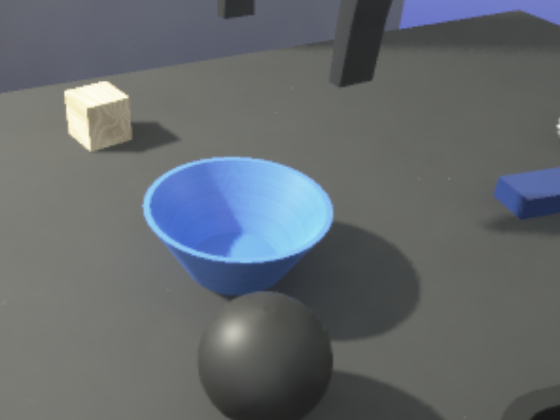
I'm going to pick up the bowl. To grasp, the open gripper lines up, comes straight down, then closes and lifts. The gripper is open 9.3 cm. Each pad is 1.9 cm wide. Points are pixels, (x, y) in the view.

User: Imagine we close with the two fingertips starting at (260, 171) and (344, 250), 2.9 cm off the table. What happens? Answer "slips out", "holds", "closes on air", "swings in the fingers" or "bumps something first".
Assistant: slips out
